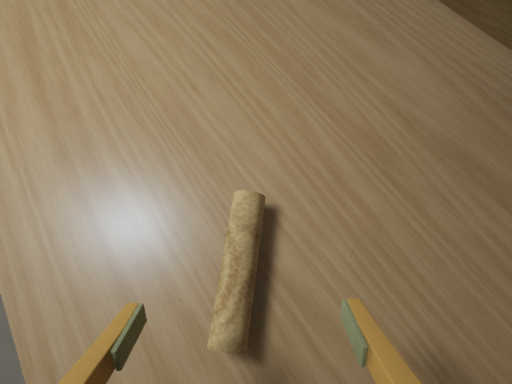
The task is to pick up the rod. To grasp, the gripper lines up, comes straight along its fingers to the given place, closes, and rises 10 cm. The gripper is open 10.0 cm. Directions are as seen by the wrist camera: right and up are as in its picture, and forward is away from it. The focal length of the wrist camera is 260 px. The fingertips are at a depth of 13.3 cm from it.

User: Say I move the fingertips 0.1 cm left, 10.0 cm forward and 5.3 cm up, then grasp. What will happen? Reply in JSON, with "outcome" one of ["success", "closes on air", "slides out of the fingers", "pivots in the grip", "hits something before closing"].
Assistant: {"outcome": "success"}
